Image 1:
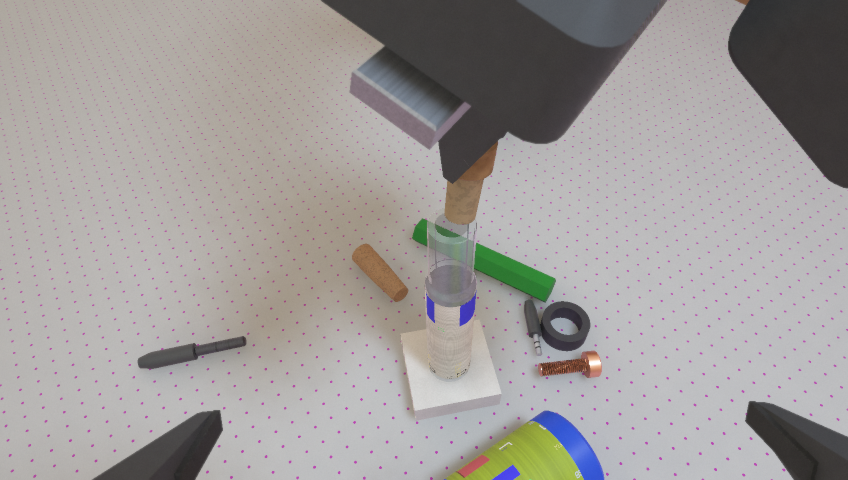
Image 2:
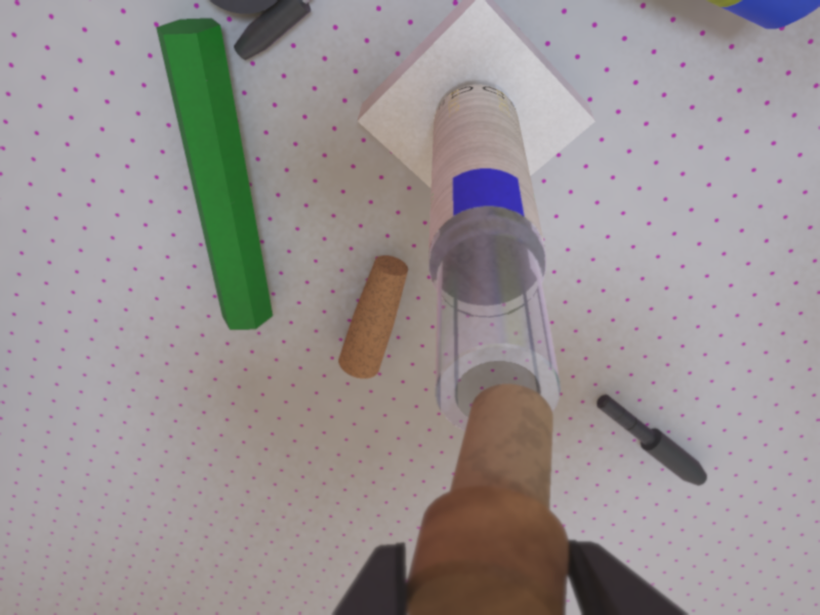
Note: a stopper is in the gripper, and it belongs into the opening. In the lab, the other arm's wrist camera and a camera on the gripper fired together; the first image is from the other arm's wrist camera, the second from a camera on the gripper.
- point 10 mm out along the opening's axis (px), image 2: (501, 438)
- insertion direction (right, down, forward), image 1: [0.02, 0.64, 0.77]
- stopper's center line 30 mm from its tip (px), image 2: (486, 586)
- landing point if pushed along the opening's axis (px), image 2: (507, 373)
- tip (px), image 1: (460, 214)

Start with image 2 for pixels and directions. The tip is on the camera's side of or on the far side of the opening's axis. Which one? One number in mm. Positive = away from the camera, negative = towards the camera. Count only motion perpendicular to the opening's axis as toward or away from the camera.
-4.2

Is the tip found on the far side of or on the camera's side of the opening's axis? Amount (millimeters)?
camera's side, 4.2 mm
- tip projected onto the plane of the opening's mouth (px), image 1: (459, 230)
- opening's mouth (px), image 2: (497, 394)
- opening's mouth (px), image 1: (451, 224)
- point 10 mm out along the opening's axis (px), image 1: (452, 207)
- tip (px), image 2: (511, 415)
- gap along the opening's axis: 9.7 mm

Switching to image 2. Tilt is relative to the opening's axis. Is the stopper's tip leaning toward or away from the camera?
It's leaning away from the camera.

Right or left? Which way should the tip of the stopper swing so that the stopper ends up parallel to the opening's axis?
left

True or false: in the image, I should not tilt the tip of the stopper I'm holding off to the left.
False

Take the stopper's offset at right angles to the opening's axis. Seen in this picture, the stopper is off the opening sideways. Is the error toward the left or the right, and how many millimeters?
Toward the right, 1.9 mm

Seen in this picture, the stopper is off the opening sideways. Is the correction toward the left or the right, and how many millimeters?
Toward the left, 1.9 mm
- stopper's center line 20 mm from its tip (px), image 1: (466, 171)
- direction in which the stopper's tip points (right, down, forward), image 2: [0.21, -0.56, 0.80]

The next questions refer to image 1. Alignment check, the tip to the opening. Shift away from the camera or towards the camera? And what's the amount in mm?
away, 3.4 mm

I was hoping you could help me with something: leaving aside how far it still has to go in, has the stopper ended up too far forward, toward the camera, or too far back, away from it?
forward
